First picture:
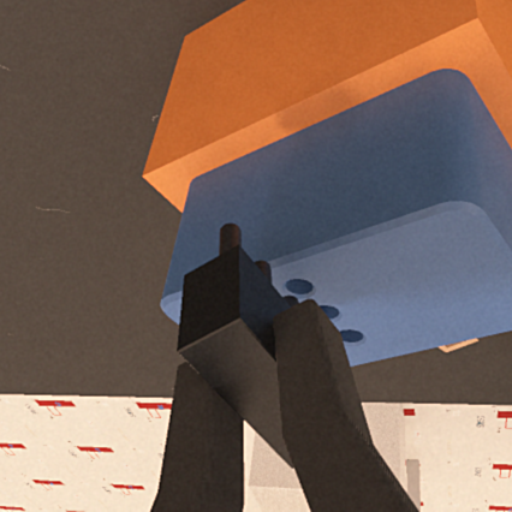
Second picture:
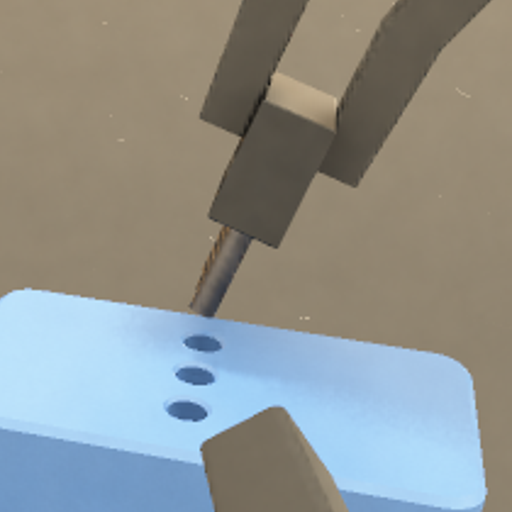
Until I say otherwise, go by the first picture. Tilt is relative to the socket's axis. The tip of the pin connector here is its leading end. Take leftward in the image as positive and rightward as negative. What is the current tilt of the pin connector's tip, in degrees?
7.8°
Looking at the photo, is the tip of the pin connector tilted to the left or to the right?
To the left.
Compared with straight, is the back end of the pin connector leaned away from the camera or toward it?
Toward the camera
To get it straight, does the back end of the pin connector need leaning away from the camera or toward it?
Away from the camera
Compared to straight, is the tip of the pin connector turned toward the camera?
No
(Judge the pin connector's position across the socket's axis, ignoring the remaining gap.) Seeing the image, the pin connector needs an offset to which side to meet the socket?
The right
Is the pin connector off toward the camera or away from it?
toward
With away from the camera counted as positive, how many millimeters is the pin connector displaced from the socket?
-20 mm
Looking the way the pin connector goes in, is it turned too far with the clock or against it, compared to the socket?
With it
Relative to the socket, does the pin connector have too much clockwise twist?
Yes.
